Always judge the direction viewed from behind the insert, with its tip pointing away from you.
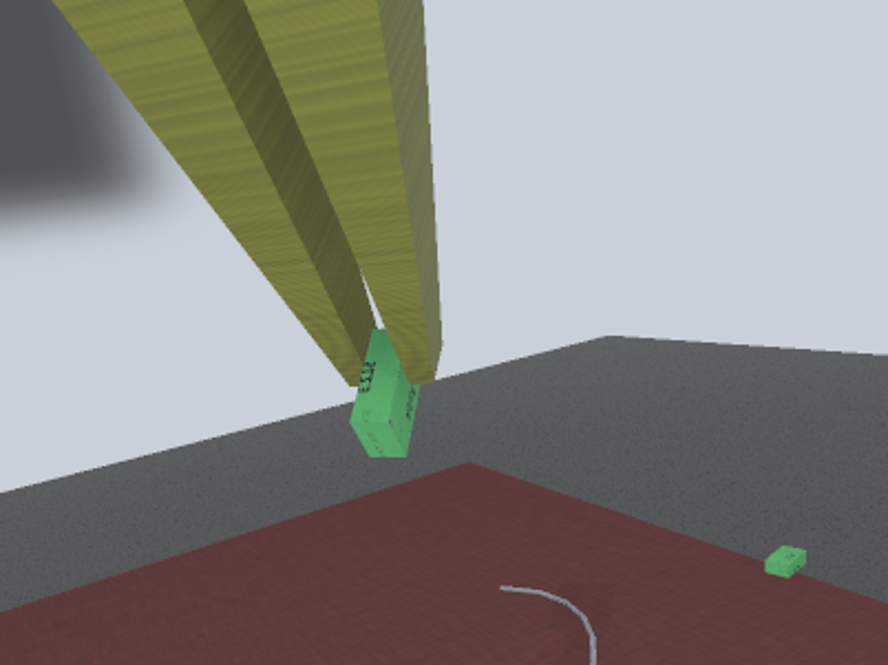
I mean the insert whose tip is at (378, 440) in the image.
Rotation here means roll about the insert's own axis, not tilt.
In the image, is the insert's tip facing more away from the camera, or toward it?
Toward
